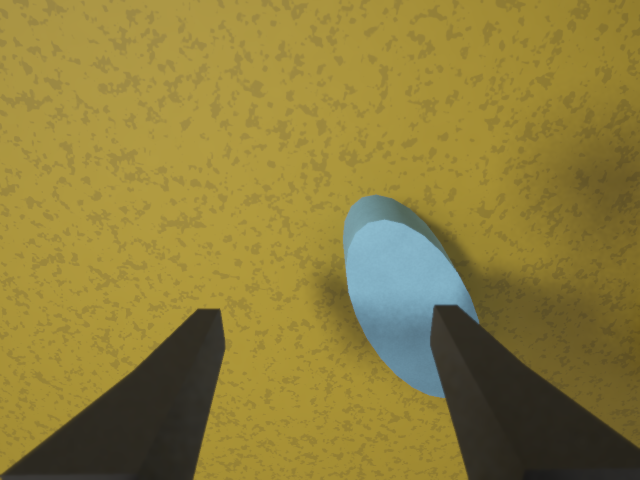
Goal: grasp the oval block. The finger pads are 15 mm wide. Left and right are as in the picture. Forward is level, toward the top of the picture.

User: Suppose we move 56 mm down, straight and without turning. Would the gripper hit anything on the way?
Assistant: Yes

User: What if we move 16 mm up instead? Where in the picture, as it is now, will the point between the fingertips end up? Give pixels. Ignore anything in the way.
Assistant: (327, 361)

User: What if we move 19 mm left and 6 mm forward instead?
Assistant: (262, 309)
